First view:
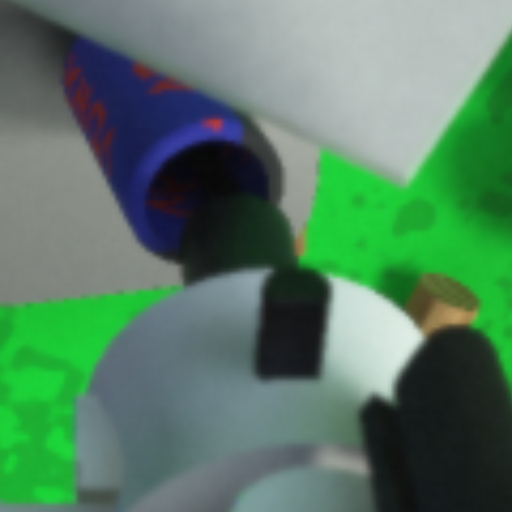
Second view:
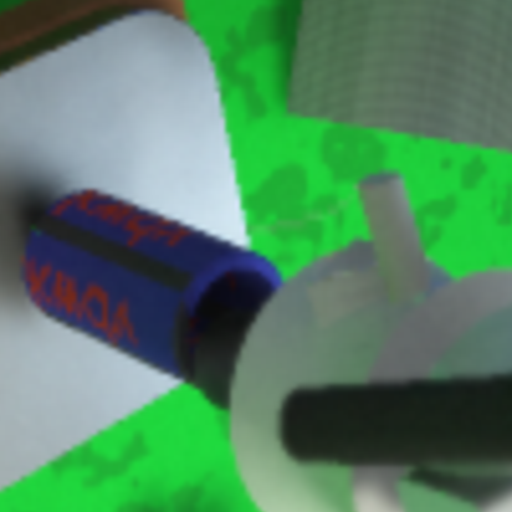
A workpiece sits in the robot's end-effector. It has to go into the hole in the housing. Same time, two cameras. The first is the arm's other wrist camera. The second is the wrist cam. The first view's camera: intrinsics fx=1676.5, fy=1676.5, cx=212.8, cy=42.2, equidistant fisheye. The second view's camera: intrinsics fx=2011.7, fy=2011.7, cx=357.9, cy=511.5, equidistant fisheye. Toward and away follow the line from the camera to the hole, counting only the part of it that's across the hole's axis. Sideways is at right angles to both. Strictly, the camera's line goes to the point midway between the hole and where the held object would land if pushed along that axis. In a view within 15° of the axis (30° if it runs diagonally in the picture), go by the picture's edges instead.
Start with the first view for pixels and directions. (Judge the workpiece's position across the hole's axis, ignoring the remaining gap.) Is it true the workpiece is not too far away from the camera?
No

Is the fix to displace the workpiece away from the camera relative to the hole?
No

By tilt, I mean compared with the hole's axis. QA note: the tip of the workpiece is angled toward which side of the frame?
Right

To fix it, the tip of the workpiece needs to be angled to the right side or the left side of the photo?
It needs to be angled to the left side.
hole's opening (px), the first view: [207, 197]
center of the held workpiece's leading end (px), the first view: [235, 238]
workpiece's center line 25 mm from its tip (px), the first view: [271, 471]
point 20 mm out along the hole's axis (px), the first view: [296, 341]
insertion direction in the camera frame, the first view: [-0.29, -0.40, 0.87]
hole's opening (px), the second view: [234, 324]
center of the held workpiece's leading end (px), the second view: [236, 360]
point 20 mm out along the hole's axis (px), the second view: [399, 397]
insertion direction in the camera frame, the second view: [-0.67, -0.34, 0.65]
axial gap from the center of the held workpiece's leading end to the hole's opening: 3 mm
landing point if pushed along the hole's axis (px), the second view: [216, 351]
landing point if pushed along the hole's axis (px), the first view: [225, 221]

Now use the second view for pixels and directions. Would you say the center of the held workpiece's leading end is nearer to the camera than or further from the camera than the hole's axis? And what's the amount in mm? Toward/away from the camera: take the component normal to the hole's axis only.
nearer, 1 mm
